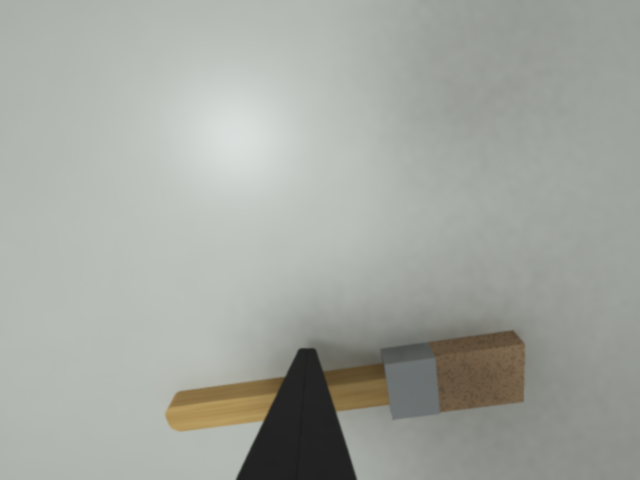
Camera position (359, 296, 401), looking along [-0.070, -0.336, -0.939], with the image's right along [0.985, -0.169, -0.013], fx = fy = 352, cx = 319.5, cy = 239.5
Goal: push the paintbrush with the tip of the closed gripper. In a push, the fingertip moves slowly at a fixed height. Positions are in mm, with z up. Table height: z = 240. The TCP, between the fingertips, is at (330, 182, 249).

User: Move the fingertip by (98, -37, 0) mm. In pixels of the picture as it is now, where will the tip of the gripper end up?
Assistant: (499, 383)

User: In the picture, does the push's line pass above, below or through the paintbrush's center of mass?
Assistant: Above it

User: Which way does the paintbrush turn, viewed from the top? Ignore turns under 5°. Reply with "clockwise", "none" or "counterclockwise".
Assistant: clockwise

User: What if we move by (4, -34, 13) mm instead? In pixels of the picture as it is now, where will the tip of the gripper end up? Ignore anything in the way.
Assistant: (325, 419)

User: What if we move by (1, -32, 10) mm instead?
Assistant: (319, 412)

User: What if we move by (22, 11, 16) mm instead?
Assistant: (348, 347)
